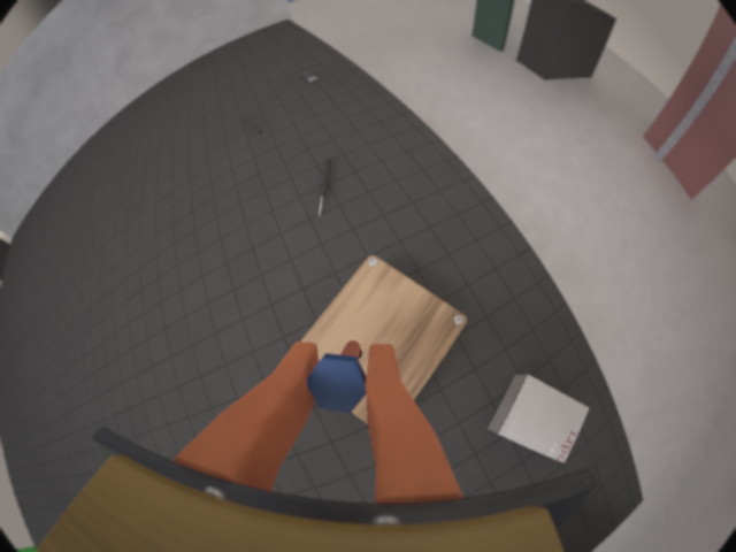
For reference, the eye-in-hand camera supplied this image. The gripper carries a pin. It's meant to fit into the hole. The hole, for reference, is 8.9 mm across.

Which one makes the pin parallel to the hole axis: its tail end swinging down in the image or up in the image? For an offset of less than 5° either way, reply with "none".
up
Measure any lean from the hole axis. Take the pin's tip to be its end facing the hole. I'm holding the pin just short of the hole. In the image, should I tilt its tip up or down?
Down
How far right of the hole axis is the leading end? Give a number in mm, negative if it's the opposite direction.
1.8
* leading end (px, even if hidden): (353, 347)
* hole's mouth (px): (355, 352)
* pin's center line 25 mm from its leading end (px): (346, 361)
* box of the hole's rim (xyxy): [348, 345, 362, 360]
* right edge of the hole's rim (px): (362, 352)
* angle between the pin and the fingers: 14.8°
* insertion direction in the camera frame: [0.08, 0.35, 0.93]
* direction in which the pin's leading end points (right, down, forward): [0.06, -0.01, 1.00]
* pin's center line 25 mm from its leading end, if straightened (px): (345, 341)
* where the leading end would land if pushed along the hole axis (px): (358, 351)
